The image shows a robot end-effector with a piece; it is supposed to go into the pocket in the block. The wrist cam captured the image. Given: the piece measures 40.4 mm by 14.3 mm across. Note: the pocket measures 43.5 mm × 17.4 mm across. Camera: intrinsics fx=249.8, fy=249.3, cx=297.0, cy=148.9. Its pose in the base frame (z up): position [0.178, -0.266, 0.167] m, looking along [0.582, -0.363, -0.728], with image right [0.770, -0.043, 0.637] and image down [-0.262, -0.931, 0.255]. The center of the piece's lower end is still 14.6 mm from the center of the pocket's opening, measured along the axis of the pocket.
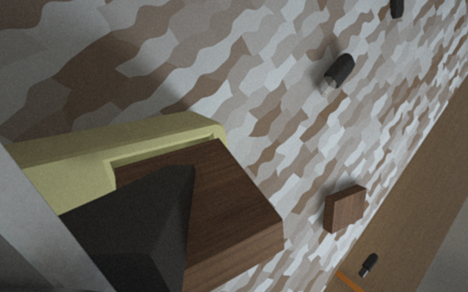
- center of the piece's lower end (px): (175, 164)
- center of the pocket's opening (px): (169, 165)
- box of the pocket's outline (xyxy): [109, 137, 216, 198]
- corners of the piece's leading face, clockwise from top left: (114, 167), (218, 137), (223, 162), (128, 195)
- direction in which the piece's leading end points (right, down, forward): [-0.55, -0.45, 0.70]
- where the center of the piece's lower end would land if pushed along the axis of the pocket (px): (167, 155)
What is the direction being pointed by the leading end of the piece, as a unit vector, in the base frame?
[0.10, 0.19, -0.98]
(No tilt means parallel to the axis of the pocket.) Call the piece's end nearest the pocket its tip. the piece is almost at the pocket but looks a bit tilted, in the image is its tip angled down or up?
its tip is angled up.
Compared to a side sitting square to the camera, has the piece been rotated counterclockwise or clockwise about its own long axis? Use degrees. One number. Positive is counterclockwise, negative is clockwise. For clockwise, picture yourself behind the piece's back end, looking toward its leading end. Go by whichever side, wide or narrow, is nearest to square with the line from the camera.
-3
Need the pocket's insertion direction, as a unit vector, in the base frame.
[0.00, 0.00, -1.00]
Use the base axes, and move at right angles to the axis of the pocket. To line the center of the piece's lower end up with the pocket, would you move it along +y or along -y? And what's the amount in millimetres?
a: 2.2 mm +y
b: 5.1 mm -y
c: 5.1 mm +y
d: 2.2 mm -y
b
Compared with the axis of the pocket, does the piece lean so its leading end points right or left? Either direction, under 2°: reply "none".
right
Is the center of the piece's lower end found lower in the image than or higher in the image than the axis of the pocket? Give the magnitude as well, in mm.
5.1 mm higher
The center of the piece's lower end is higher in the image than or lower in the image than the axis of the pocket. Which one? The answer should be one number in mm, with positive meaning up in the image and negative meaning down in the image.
5.1
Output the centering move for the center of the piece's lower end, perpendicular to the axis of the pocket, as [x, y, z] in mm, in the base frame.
[0.1, -5.1, 0.0]
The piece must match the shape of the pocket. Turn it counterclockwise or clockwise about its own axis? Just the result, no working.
clockwise
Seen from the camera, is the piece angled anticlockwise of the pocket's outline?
Yes
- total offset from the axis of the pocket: 5.1 mm
